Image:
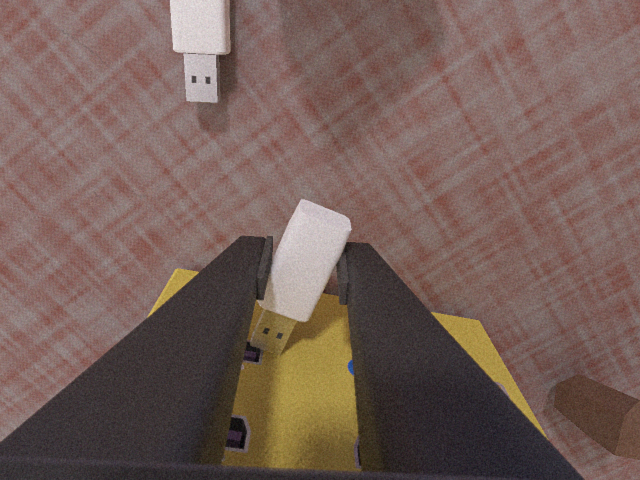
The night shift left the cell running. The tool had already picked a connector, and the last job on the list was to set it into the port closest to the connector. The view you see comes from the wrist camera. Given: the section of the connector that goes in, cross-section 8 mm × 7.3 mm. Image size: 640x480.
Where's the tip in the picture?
[266, 342]

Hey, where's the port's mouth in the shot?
[243, 350]

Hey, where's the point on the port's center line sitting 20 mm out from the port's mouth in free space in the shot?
[255, 280]

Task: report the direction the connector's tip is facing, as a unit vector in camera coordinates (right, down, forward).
[-0.40, 0.84, 0.36]

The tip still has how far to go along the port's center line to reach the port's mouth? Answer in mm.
1 mm

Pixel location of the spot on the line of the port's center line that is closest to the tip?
[244, 347]

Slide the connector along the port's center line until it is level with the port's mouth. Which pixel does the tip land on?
[265, 345]

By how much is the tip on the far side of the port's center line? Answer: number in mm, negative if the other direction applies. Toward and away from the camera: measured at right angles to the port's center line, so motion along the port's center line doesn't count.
+3

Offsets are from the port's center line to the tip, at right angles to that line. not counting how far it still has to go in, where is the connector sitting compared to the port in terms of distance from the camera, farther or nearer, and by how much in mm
farther, 3 mm

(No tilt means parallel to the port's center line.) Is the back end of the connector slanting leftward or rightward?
It slants rightward.

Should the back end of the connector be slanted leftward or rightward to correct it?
It should be slanted leftward.
